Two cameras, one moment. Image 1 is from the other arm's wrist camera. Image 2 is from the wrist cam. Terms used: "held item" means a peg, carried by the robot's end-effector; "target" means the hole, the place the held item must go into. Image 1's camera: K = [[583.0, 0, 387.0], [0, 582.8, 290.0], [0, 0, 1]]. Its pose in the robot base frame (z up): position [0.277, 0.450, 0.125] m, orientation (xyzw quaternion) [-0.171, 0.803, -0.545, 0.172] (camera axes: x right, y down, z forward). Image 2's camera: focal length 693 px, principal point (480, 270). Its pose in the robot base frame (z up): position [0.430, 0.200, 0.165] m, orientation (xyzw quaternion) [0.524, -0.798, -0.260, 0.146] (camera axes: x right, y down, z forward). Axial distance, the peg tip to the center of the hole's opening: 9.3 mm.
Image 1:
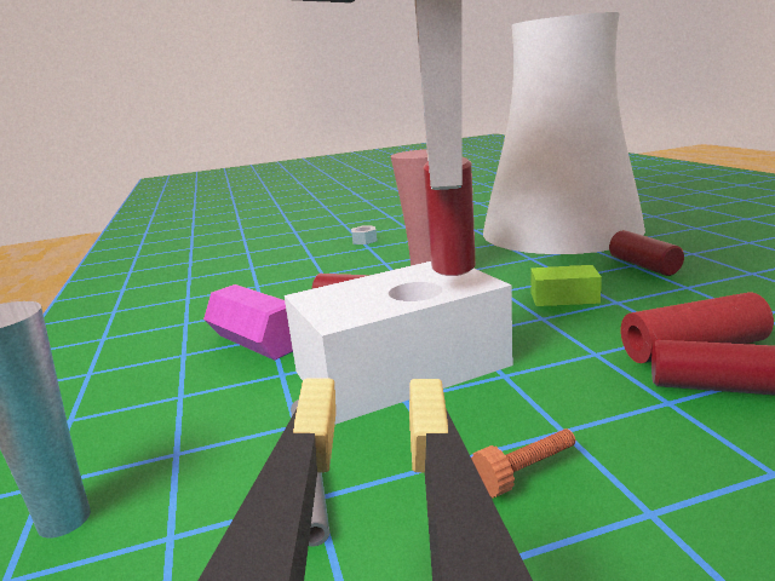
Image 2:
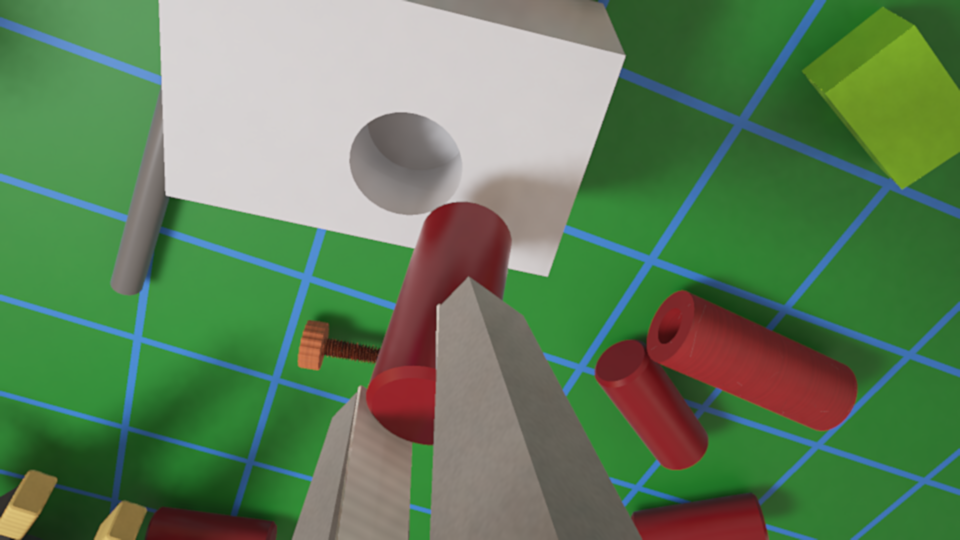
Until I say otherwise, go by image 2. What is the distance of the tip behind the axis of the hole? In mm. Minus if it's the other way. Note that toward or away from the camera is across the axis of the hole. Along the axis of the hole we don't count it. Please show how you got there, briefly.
Image 2: tip at (467, 236), hole at (405, 166)
Image 1: tip at (453, 267), hole at (415, 291)
Let g be the gap along the axis, d the offset away from image 2's camera, and s the offset to the right in image 2
s ≈ 14.7 mm
In image 2 it looks 9.8 mm out along the axis: 0.46 g + 0.88 d - 0.1 s = 9.8
In image 1 it looks 8.6 mm out along the axis: 0.94 g - 0.31 d + 0.16 s = 8.6
Solving: g = 9.3 mm, d = 8.0 mm
Answer: 8.0
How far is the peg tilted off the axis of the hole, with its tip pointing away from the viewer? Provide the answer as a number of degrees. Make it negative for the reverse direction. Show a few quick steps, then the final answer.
If it were straight, the peg would be seen about 32° from end-on
It's seen about 38° from end-on
Its tail end leans 38 - 32 = 6° away from the viewer, so its tip points toward the viewer
Answer: -6
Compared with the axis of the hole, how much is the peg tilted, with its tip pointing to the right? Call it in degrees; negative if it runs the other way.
4
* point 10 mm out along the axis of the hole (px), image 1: (413, 268)
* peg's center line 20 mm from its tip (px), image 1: (450, 222)
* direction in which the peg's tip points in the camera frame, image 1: [0.11, 0.88, 0.47]
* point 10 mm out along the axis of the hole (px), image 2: (399, 189)
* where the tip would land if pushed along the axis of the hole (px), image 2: (469, 212)
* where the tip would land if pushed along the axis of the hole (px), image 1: (454, 288)
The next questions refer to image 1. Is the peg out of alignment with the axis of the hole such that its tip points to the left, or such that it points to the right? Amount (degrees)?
right, 1°
